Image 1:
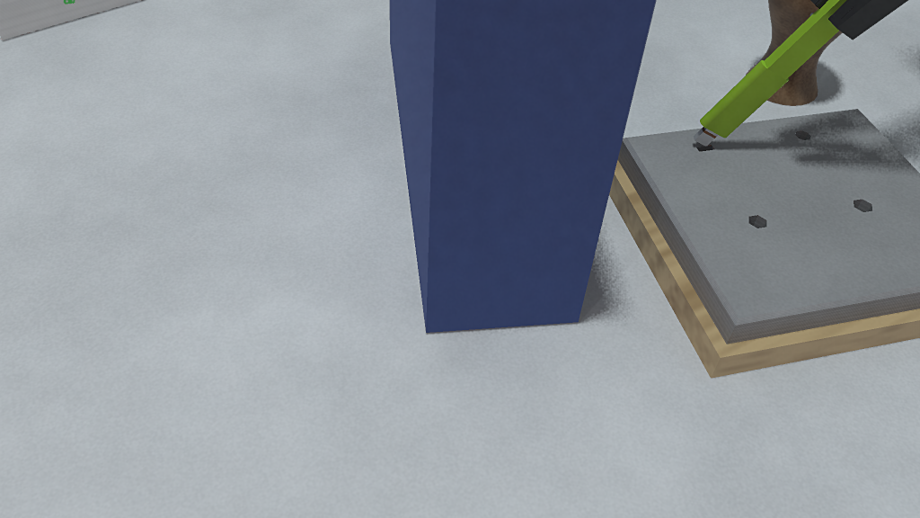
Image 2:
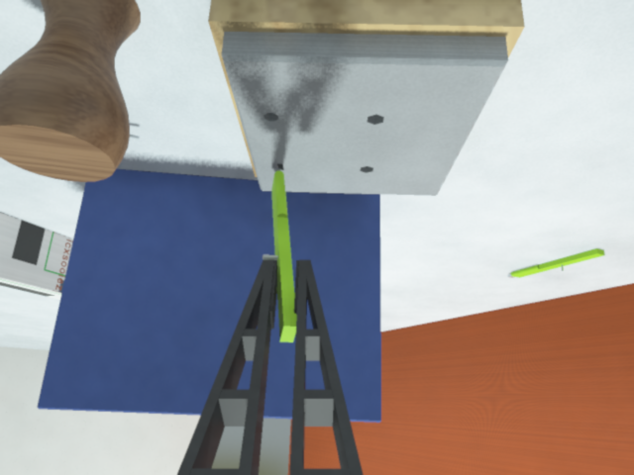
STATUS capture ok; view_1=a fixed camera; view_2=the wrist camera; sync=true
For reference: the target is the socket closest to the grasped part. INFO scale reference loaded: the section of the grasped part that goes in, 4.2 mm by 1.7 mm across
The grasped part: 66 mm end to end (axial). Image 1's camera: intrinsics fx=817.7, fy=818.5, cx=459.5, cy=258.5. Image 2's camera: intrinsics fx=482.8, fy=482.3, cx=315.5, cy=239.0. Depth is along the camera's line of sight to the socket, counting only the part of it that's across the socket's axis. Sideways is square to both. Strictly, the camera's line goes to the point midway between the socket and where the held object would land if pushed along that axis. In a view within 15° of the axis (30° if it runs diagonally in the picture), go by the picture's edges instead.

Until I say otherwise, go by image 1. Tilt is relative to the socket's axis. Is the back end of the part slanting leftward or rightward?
It slants rightward.

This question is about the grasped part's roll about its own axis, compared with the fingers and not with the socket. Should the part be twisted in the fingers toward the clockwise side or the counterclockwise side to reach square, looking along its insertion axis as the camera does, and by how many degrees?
the counterclockwise side, 11 degrees

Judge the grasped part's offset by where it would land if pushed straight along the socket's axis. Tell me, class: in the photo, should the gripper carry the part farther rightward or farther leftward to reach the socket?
It should carry it farther rightward.

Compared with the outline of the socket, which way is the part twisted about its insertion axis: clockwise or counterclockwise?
It's twisted clockwise.

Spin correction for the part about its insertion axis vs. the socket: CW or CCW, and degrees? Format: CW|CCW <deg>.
CCW 13
